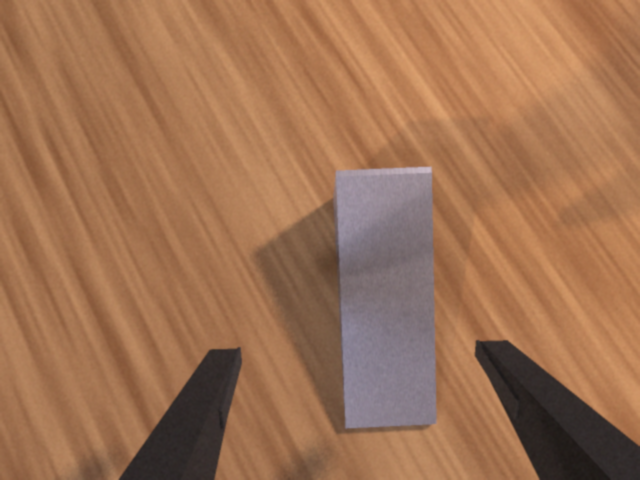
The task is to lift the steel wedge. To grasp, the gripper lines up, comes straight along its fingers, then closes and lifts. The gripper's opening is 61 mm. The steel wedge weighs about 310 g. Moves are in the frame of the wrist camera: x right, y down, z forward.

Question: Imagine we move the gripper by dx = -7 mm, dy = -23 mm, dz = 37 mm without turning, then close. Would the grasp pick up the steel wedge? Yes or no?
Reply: No

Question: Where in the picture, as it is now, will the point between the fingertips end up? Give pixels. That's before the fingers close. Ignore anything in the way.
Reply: (327, 258)

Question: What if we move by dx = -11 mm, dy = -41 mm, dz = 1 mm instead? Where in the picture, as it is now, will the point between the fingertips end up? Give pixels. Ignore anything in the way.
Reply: (316, 194)

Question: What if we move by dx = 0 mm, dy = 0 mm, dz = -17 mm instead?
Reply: (365, 370)

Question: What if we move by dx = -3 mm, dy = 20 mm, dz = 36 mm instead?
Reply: (340, 383)

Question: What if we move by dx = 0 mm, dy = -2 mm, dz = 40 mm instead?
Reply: (348, 318)

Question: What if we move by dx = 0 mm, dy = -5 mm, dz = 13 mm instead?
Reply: (354, 321)
